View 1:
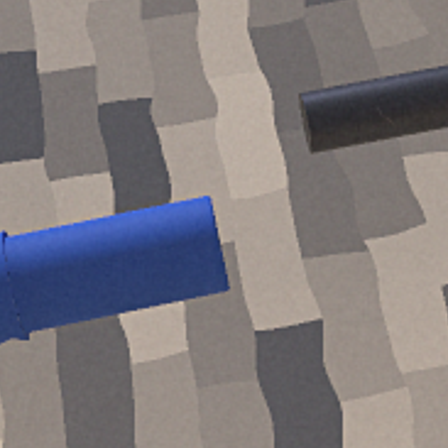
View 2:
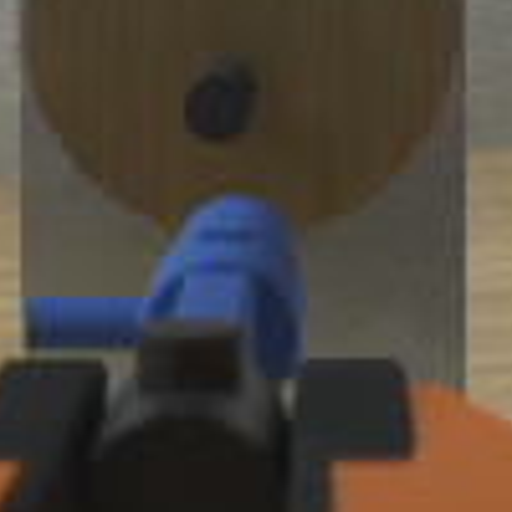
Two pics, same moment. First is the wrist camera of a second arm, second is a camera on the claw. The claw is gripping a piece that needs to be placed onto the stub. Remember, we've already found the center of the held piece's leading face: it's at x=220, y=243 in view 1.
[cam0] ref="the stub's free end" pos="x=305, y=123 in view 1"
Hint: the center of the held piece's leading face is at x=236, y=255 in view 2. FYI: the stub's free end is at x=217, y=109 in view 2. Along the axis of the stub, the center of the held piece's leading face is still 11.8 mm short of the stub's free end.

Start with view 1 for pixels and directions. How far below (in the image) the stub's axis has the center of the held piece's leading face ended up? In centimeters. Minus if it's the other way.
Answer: 1.16
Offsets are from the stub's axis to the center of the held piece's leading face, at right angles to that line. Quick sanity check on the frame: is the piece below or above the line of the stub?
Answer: Below
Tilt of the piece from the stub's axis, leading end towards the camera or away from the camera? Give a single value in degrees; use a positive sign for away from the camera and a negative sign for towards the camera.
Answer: -2
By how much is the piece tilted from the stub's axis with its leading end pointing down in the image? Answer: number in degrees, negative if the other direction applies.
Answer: -1
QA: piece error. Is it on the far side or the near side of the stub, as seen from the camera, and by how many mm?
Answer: Far side, 6.8 mm
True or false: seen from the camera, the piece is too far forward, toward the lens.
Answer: False
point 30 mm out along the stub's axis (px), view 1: x=43, y=173
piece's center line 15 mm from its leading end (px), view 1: x=94, y=269
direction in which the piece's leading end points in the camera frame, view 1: [0.98, -0.21, 0.04]
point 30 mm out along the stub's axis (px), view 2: x=210, y=129
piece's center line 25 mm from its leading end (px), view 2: x=227, y=300
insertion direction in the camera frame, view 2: [-0.02, -0.08, 1.00]
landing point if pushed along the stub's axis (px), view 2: x=237, y=241
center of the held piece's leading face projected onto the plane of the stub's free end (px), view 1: x=319, y=223
